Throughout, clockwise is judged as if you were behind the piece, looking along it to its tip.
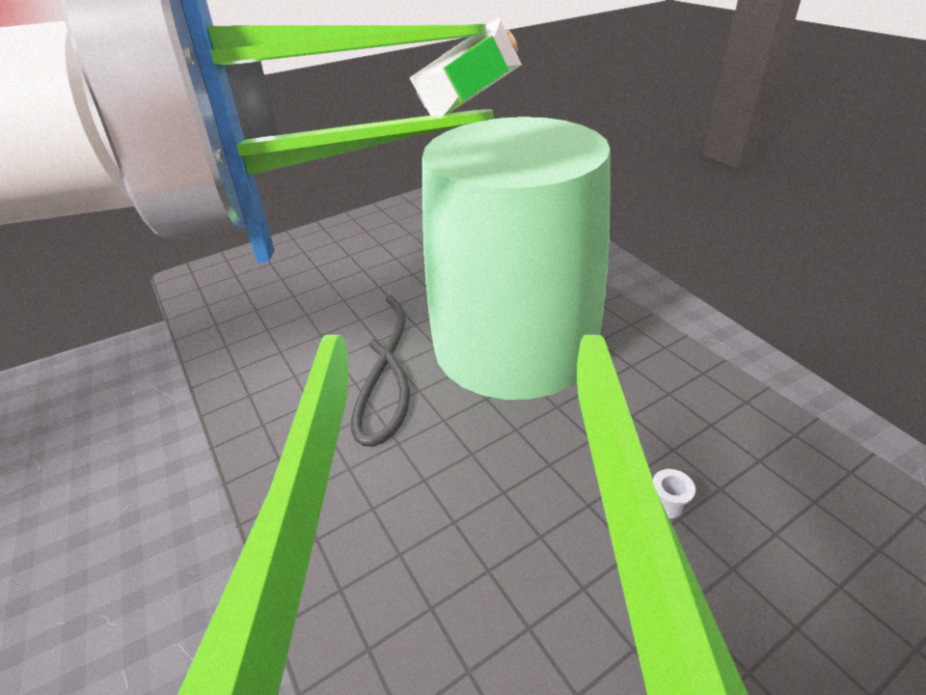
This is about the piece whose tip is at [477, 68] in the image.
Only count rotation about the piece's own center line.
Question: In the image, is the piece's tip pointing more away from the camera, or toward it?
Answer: toward
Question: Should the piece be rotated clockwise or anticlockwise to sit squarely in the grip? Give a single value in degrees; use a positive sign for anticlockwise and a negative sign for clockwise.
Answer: 24
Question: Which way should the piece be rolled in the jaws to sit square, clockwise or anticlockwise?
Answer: anticlockwise
